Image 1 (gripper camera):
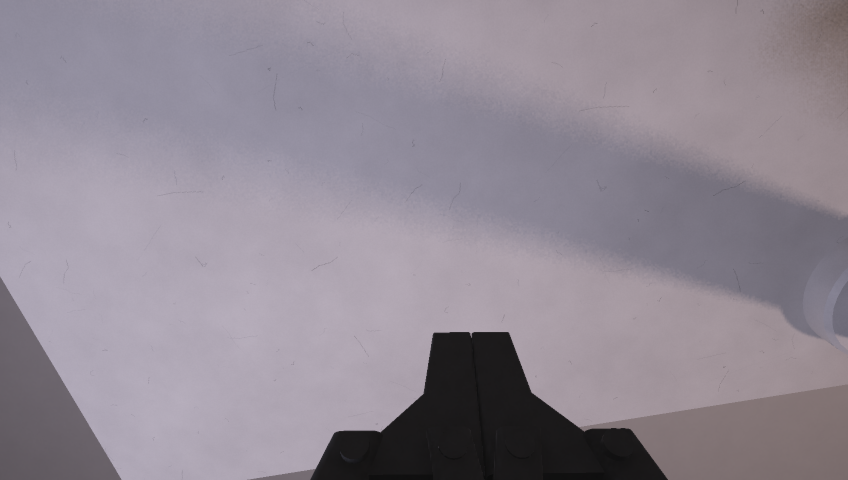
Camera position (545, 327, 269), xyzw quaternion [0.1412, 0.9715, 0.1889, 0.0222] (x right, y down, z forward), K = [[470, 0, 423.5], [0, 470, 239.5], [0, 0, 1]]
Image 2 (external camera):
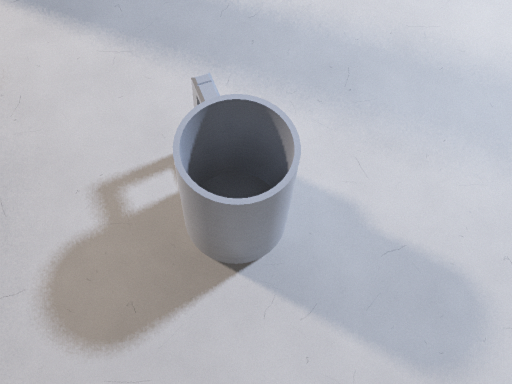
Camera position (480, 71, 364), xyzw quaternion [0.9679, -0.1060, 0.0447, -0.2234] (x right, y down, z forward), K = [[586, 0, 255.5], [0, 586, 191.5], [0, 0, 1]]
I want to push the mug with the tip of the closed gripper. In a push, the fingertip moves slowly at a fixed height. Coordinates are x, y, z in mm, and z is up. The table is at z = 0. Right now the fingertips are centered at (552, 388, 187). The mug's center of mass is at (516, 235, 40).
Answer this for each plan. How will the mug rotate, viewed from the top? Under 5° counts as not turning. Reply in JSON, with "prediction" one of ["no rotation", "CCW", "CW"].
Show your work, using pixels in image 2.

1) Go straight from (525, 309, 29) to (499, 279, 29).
Center of mass: (232, 180)
Path: (223, 92) to (193, 134)
Looking along the push, its line passes 42 mm right of the center of mass.
Pushing on the right turns it counterclockwise.
Answer: {"prediction": "CCW"}
